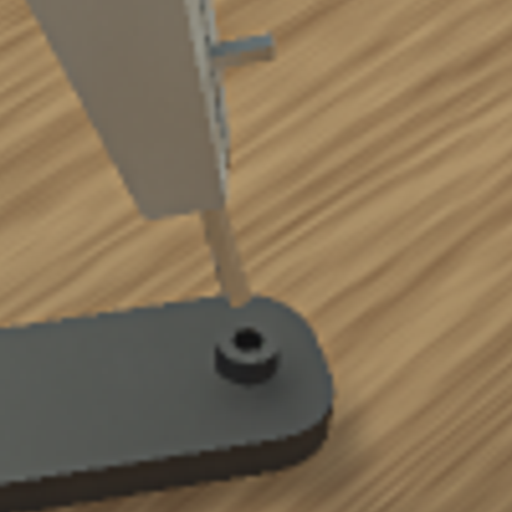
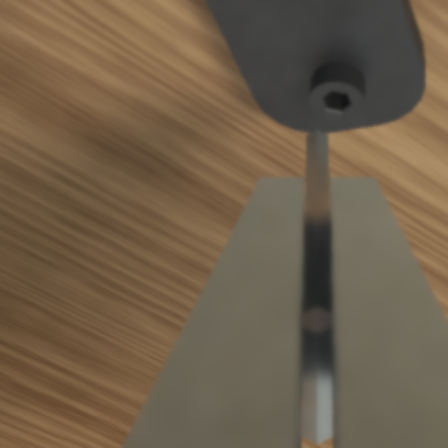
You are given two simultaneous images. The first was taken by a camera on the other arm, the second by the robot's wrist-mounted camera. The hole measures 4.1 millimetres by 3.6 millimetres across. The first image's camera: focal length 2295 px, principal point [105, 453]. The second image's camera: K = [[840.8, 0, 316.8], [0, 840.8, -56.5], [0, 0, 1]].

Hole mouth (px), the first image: [248, 339]
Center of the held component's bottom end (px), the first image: [238, 300]
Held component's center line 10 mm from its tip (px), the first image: [219, 233]
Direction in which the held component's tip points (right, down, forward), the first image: [0.26, 0.73, 0.63]
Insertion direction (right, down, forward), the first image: [-0.01, 0.68, 0.74]
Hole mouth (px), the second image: [336, 102]
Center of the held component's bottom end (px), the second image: [317, 139]
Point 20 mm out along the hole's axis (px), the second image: [325, 223]
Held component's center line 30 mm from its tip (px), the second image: [317, 307]
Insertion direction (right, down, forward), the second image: [0.09, -0.57, 0.82]
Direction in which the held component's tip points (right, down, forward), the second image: [0.00, -0.32, 0.95]
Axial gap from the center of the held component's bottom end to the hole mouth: 8.4 mm
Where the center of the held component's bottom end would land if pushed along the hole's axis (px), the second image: [322, 93]
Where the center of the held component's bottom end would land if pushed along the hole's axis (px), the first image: [234, 350]

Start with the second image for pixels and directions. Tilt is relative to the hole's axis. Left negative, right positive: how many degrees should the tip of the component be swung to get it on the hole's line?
4°

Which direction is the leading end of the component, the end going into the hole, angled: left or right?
left

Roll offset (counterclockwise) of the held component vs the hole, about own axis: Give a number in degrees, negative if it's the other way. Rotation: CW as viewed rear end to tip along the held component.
-17

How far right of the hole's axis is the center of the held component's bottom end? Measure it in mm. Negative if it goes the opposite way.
-2.1

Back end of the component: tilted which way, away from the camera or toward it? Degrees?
Toward the camera, 17°

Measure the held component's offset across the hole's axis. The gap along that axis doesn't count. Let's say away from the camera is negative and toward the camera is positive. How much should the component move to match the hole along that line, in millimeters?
-1.4 mm

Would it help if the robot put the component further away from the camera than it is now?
Yes
